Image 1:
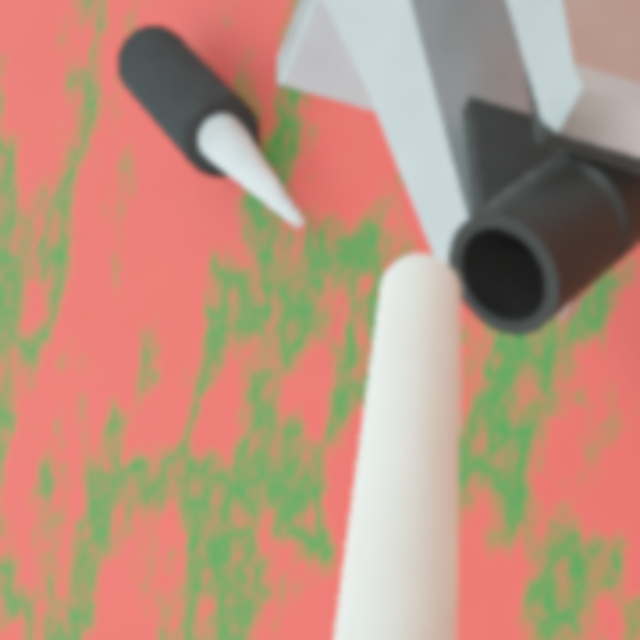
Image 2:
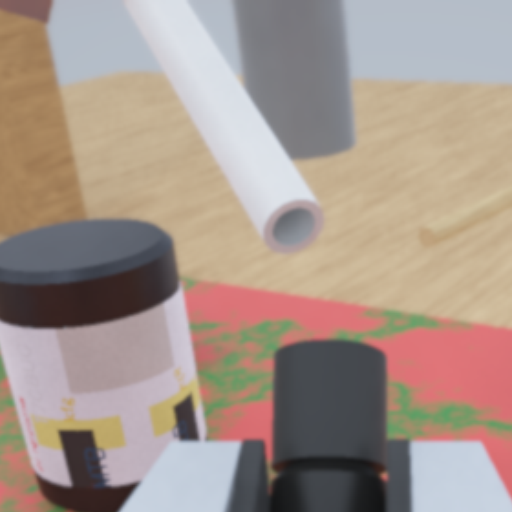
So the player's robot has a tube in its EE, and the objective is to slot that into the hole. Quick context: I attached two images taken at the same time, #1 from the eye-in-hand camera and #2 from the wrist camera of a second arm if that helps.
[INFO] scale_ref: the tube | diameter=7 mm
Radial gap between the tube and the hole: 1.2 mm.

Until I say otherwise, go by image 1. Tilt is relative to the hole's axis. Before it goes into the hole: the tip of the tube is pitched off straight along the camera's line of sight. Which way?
Away from the lens
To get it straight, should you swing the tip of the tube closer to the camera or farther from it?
closer
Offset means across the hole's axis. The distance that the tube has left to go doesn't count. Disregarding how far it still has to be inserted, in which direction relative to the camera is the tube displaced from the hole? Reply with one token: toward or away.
toward
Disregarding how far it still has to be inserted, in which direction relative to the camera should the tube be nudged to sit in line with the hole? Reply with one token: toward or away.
away
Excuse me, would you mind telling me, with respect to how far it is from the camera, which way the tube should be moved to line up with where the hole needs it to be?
Farther from the camera
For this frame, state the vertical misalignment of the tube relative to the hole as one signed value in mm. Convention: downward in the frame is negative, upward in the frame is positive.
+3.1 mm
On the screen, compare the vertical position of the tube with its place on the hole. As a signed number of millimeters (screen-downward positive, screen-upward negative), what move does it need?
+3.1 mm
